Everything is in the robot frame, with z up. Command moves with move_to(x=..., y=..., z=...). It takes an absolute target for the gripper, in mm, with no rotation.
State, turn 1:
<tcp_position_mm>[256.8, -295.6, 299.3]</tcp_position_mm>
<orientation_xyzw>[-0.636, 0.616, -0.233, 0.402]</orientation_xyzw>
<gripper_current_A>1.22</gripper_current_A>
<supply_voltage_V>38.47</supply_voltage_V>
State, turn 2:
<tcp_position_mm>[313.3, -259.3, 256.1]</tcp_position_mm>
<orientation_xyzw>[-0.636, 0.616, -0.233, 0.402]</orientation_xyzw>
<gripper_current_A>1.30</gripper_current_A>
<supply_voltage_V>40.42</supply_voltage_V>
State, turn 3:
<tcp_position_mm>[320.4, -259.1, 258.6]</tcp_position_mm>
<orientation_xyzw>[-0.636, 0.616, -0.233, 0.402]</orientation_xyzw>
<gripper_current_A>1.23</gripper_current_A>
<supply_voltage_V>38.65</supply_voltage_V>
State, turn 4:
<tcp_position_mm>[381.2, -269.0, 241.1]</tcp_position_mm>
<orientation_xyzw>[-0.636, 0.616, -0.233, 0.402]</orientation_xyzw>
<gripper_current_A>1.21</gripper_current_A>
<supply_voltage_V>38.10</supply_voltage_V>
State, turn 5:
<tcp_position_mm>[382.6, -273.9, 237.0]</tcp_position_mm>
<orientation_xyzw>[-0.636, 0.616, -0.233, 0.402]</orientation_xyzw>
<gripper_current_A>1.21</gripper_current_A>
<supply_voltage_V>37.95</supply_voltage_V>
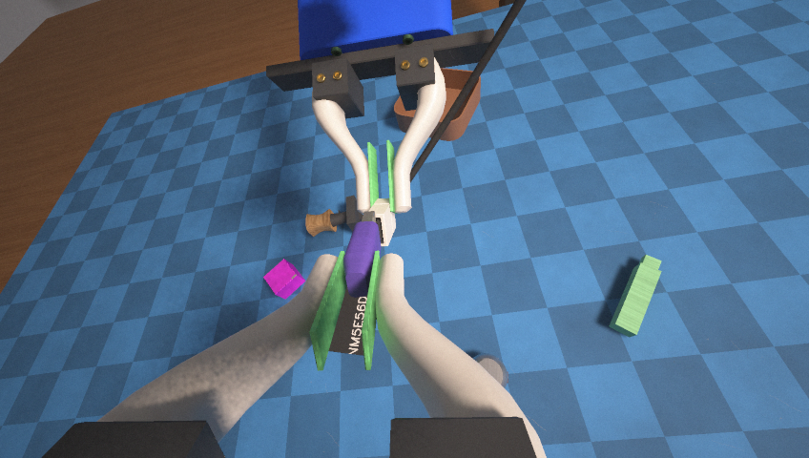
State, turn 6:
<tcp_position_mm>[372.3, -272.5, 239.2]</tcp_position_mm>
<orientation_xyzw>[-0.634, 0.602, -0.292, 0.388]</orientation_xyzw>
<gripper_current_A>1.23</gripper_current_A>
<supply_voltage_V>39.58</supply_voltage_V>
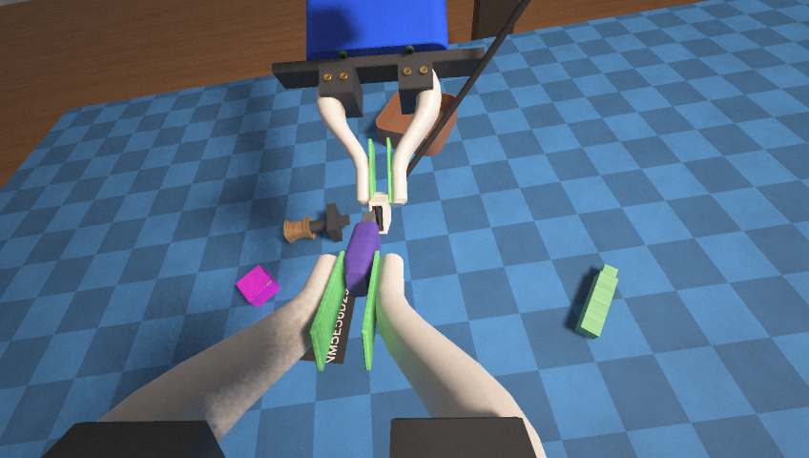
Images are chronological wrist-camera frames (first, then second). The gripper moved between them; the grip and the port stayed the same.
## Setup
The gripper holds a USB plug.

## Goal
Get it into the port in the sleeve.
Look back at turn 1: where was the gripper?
[256.8, -295.6, 299.3]
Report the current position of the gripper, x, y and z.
[372.3, -272.5, 239.2]
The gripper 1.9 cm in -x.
move_to(x=353.3, y=-272.5, z=239.2)
